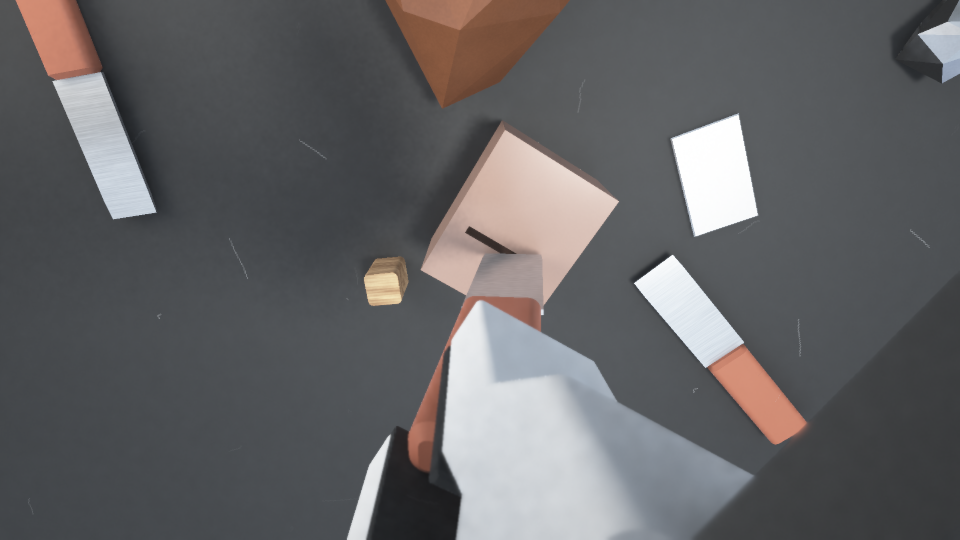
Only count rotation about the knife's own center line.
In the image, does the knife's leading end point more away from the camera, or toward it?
away
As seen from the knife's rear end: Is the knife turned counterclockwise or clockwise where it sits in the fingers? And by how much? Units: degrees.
counterclockwise, 32°
